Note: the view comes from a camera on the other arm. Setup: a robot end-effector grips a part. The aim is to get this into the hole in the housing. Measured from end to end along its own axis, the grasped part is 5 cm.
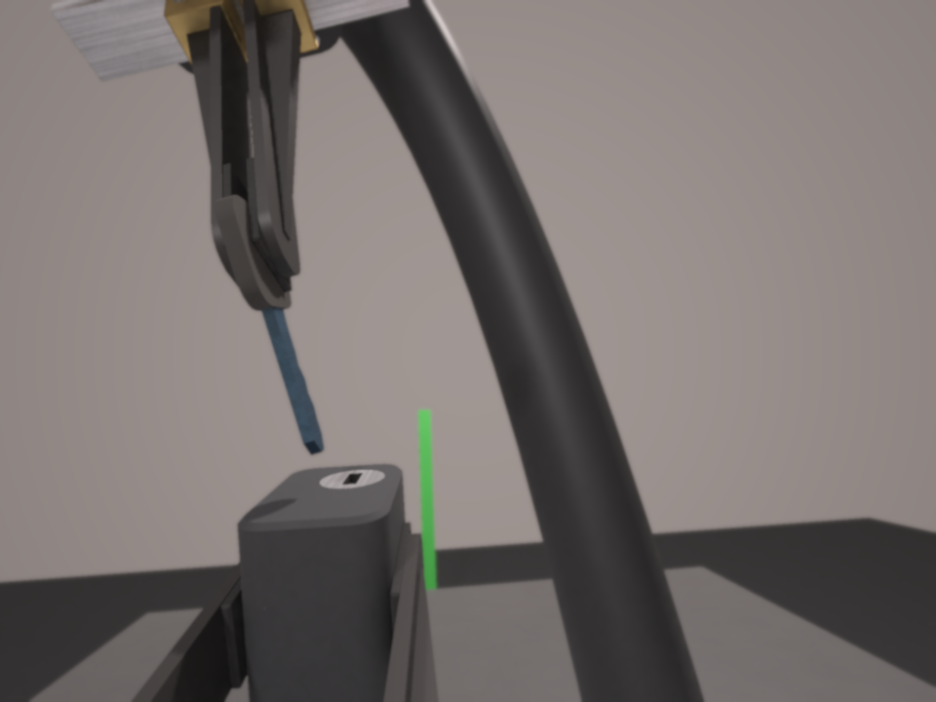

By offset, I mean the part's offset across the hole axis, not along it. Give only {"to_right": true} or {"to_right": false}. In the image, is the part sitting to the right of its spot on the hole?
{"to_right": false}
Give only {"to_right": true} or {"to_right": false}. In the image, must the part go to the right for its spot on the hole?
{"to_right": true}
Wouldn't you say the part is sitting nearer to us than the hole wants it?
Yes
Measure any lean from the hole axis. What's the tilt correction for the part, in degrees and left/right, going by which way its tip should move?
13° left
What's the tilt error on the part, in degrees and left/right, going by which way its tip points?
13° right
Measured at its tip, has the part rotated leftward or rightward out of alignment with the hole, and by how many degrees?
Rightward, 13°
